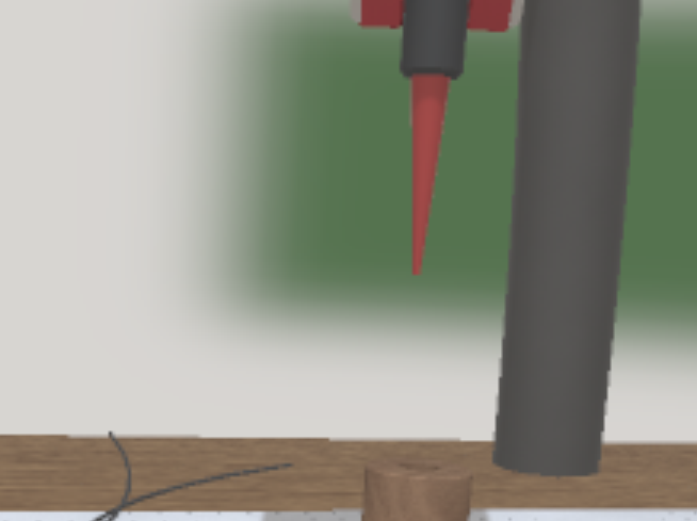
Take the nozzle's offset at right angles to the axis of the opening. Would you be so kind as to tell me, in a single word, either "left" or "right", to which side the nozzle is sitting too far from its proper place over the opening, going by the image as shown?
left

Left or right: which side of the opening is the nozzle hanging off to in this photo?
left

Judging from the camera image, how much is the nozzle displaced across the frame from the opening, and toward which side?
3.6 mm toward the left
